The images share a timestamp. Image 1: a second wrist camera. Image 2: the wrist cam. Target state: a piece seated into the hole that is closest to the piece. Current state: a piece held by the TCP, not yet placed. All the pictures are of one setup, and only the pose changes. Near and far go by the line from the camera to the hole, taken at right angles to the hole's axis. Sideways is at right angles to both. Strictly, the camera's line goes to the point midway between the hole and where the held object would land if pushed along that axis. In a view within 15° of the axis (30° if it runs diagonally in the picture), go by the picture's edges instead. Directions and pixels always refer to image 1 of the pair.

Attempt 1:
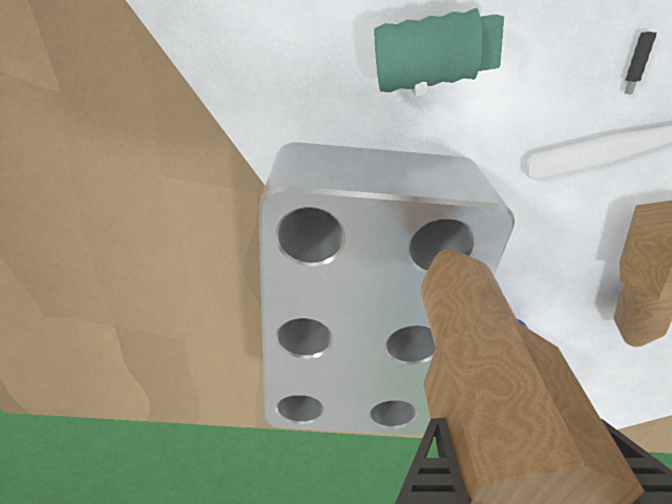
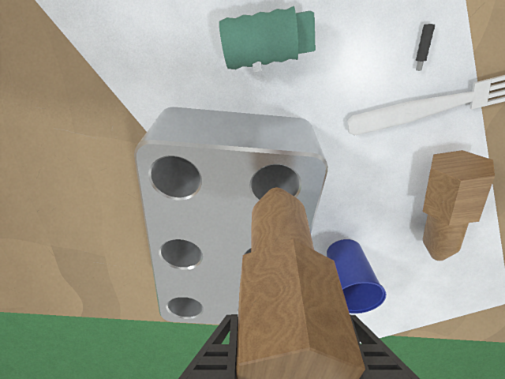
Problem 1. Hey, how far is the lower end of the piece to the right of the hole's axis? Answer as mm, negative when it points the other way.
0.0

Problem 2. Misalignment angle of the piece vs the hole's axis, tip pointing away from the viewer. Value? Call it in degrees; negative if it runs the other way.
0.0

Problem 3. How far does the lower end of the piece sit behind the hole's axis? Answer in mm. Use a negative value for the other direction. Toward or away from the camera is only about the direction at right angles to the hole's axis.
0.0

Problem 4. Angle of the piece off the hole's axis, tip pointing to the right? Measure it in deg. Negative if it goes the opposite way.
0.0
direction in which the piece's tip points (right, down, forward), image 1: [0.00, -0.57, 0.82]

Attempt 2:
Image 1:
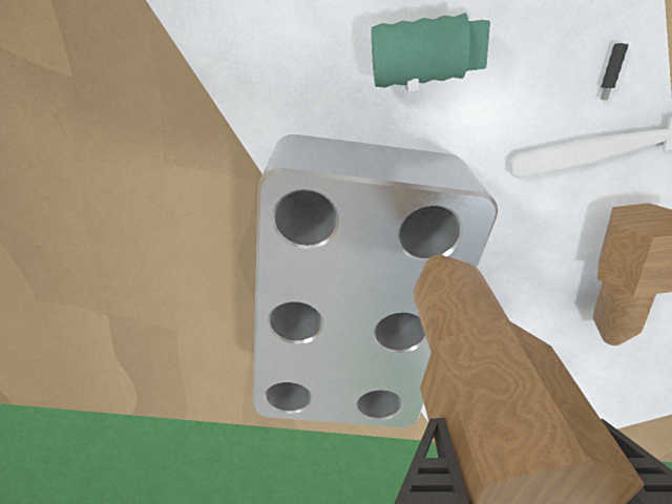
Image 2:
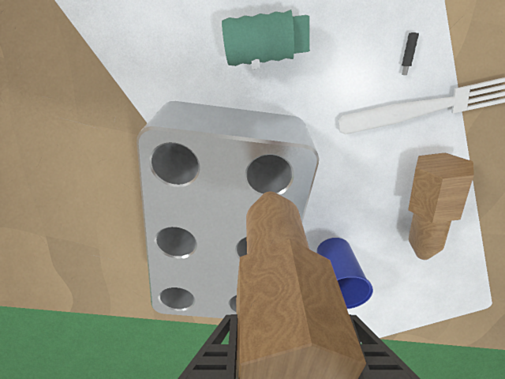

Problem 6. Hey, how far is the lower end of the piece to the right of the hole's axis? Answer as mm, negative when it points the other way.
-2.0

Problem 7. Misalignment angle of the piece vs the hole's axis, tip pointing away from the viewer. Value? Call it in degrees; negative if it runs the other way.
-1.4

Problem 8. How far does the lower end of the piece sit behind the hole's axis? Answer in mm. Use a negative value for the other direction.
+2.8

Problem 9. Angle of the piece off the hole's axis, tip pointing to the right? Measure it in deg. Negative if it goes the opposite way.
-2.0
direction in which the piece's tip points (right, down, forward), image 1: [-0.04, -0.54, 0.84]
